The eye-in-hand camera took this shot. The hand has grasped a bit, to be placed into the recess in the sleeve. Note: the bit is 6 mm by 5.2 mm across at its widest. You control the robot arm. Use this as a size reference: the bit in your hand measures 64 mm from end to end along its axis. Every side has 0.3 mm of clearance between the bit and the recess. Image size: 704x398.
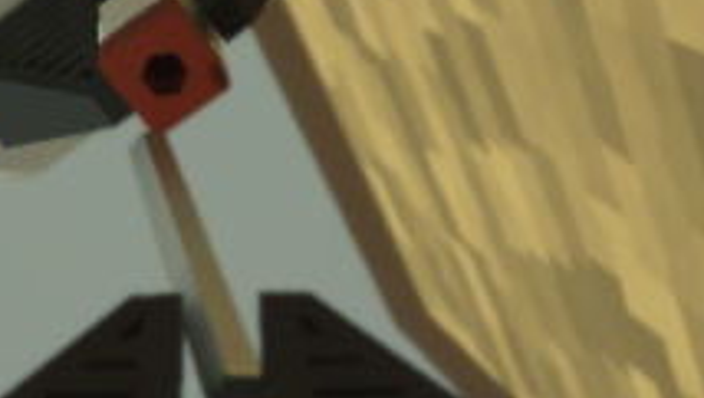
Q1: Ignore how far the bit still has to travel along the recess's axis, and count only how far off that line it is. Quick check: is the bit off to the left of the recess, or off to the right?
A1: It's off to the left.
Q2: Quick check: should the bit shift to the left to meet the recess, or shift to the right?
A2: It should shift to the right.
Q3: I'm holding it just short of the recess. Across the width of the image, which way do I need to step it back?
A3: To the right.
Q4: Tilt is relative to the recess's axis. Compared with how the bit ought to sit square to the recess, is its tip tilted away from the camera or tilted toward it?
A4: Away from the camera
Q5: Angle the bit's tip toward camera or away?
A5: toward
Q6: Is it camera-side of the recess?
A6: No.
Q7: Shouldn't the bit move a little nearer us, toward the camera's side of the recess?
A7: Yes
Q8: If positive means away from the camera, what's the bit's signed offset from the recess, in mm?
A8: +6.6 mm
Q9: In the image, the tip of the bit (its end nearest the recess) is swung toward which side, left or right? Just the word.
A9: left
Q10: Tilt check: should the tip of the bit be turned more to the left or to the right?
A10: right
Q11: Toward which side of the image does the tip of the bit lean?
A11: Left
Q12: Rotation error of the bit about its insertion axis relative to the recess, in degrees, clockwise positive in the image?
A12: +14.6
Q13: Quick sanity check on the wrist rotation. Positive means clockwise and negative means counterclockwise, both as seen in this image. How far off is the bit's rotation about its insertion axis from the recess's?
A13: 14.6°
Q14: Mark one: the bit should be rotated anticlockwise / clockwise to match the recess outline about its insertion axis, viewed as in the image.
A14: anticlockwise
